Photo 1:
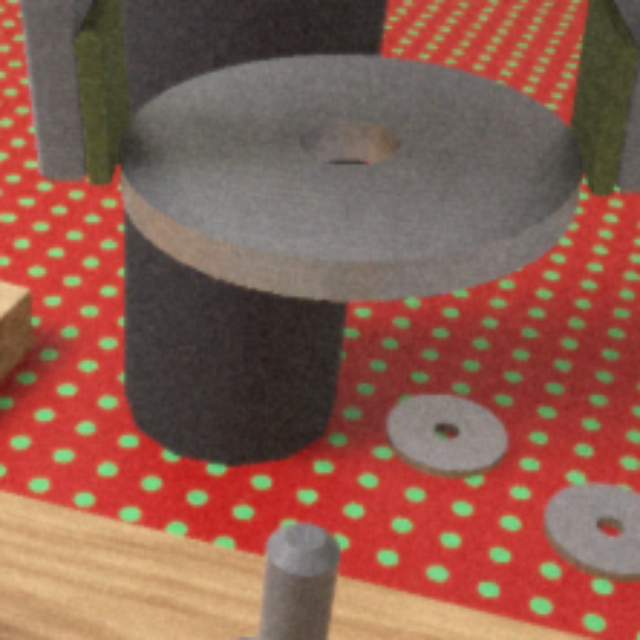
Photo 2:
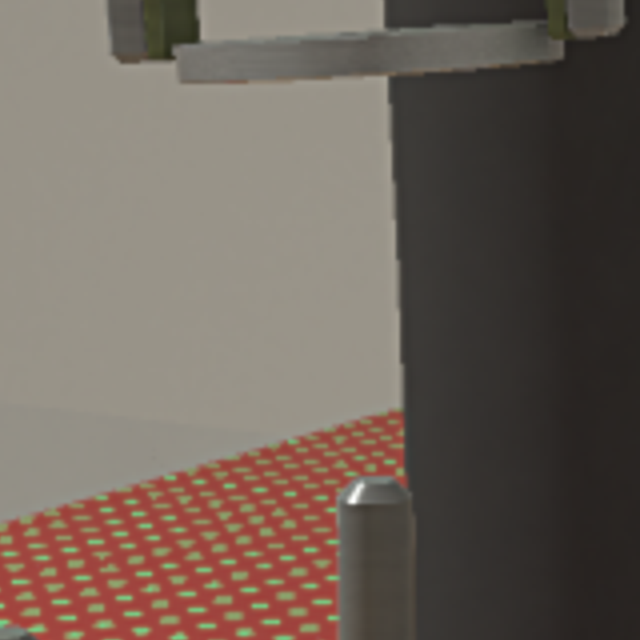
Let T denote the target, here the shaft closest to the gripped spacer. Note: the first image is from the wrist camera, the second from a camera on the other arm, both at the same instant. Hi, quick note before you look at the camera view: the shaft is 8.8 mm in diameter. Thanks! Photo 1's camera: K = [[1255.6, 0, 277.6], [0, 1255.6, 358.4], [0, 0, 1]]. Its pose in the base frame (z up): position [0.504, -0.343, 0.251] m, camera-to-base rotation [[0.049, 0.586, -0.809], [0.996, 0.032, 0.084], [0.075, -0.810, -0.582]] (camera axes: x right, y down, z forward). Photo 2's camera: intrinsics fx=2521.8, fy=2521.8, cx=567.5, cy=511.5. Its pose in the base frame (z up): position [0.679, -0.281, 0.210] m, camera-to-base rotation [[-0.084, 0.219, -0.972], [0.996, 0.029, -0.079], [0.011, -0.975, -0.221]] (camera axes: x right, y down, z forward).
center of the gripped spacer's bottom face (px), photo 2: (371,70)
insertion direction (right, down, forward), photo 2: [-0.01, 0.98, 0.22]
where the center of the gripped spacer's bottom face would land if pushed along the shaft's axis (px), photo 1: (305,537)
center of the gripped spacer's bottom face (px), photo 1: (347,181)

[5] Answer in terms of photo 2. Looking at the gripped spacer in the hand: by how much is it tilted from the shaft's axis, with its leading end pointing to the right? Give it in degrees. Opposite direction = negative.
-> 4

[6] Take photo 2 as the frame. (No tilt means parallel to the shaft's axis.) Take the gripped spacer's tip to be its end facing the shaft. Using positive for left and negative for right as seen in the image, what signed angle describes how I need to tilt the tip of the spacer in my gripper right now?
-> 4°
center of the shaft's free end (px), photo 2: (374,479)
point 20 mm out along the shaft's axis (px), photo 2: (373,306)
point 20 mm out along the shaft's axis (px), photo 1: (321,400)
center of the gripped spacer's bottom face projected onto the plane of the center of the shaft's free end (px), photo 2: (374,479)
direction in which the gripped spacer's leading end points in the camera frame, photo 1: [0.00, 0.82, 0.58]
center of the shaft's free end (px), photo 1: (305,536)
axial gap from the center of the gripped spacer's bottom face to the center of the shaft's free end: 46.4 mm
